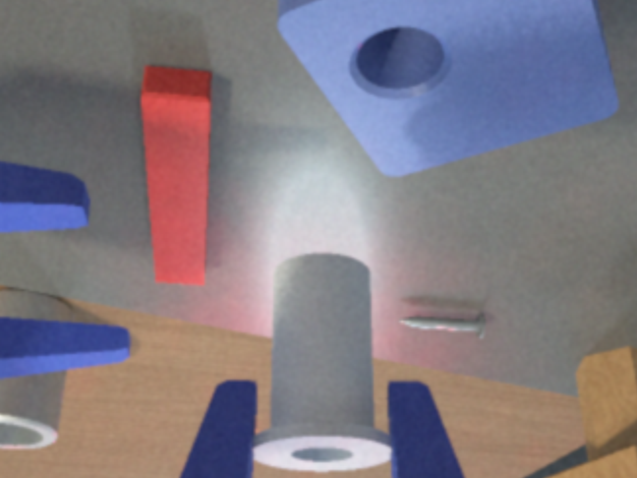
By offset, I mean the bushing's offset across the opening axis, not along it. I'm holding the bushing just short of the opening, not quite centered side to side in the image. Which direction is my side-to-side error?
Leftward.

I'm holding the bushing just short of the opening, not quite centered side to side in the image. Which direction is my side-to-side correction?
Rightward.

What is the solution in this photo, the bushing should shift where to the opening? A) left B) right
B

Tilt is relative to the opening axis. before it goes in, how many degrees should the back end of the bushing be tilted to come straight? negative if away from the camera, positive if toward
+3°

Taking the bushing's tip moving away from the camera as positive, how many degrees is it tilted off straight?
-3°

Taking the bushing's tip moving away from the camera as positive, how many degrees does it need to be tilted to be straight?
3°

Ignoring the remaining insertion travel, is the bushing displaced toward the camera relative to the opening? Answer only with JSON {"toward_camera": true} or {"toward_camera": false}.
{"toward_camera": false}
